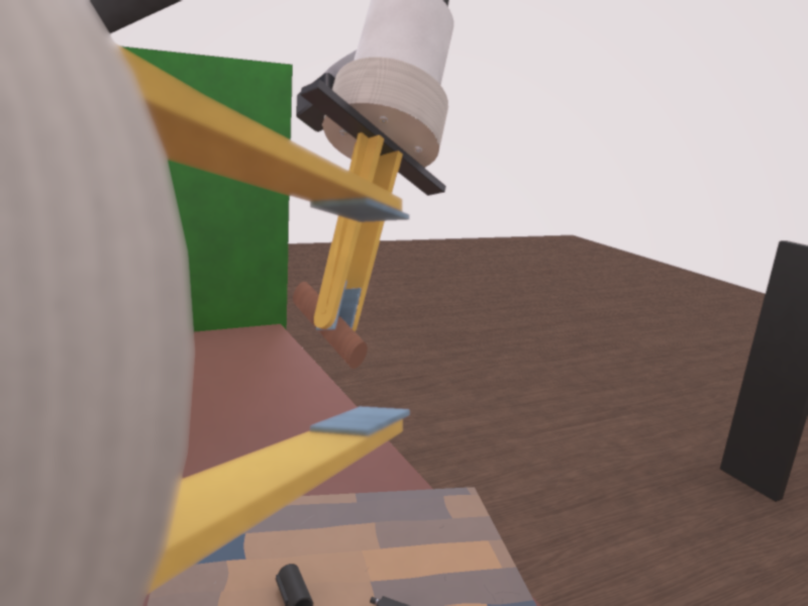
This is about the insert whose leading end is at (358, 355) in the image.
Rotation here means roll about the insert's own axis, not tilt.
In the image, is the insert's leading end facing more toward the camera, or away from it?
toward
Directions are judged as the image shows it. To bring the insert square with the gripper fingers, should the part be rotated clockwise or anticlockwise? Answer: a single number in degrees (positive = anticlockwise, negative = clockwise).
-17
